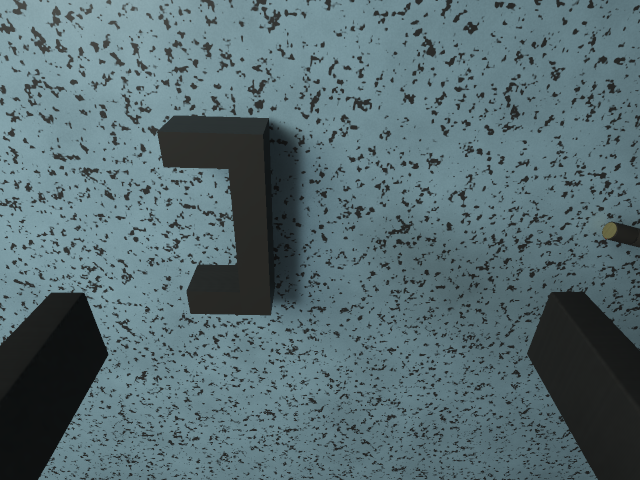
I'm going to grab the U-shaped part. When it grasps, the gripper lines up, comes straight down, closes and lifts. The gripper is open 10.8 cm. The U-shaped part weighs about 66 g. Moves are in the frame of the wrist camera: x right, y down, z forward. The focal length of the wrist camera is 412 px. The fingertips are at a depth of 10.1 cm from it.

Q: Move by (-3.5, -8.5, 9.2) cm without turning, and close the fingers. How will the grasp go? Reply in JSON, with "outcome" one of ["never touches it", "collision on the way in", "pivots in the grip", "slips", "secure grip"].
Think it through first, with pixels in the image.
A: Open fingertips: (128, 103) and (358, 103)
Their height above the table: 0.8 cm
Way in: clear.
The fingers overlap it by 1.8 cm from their tips.
They meet a corner or a slope.
That's too steep for friction to hold.
Answer: {"outcome": "slips"}

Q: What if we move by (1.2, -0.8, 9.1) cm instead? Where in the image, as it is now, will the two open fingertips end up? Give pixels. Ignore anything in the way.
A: (229, 268) and (460, 268)

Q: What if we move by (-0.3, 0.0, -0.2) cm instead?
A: (79, 327) and (528, 326)

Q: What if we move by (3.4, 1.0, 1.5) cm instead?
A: (247, 350) and (630, 349)

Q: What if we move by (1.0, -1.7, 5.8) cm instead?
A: (203, 250) and (483, 250)
